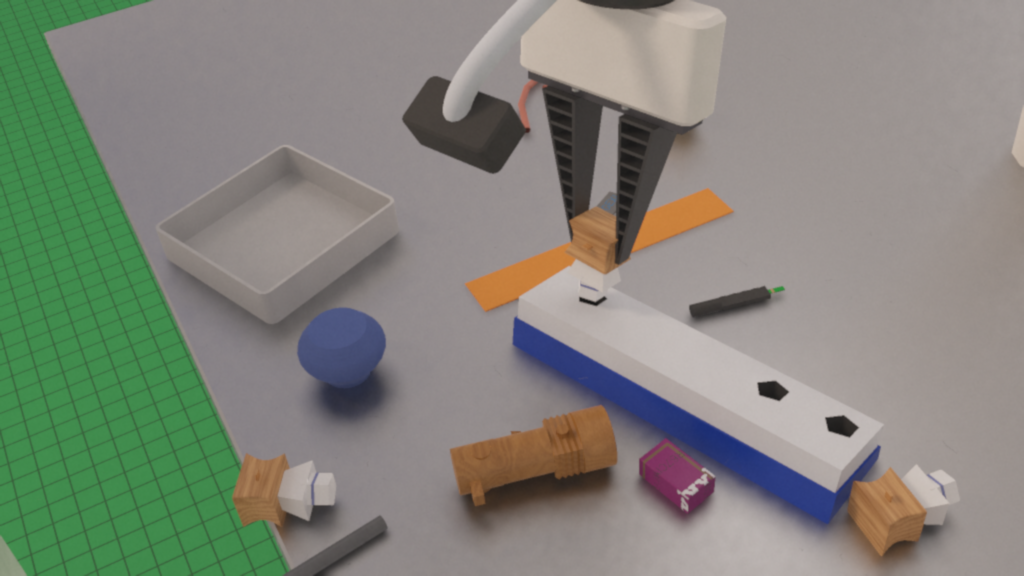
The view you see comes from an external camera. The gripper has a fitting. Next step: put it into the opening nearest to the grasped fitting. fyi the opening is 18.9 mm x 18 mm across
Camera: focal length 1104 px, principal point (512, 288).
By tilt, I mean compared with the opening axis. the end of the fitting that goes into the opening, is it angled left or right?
left
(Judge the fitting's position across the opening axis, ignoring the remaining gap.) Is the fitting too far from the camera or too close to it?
Too close to the camera, by 3 mm.
